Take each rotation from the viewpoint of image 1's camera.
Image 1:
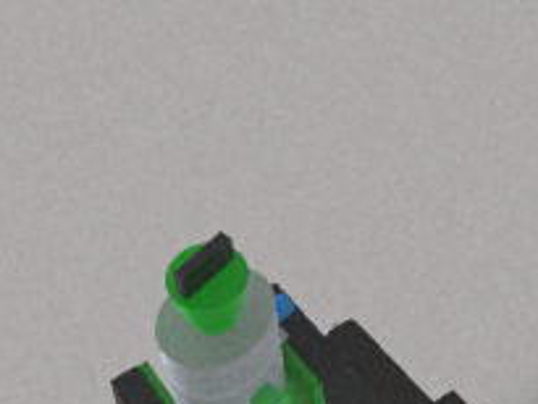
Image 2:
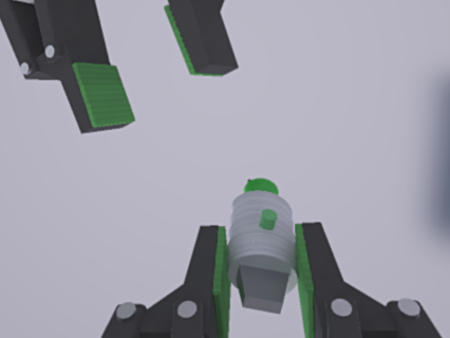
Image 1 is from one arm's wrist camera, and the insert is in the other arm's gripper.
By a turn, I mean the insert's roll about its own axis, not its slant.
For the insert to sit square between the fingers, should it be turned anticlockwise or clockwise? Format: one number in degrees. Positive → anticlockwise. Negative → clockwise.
-14
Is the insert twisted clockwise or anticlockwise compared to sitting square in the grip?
Anticlockwise
